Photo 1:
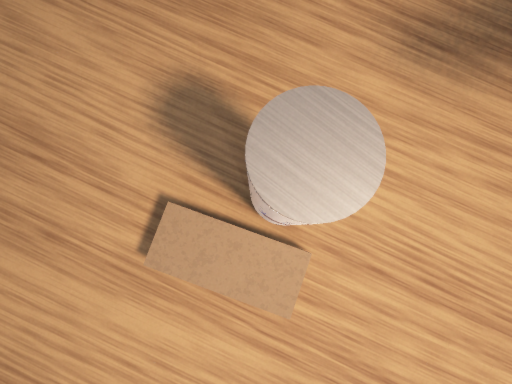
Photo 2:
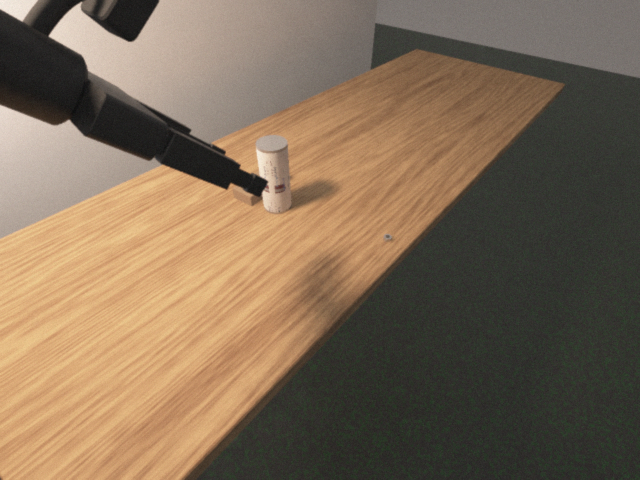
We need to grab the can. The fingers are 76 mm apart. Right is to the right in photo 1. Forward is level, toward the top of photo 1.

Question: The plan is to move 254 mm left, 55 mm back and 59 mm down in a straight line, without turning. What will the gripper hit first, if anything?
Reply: Nothing
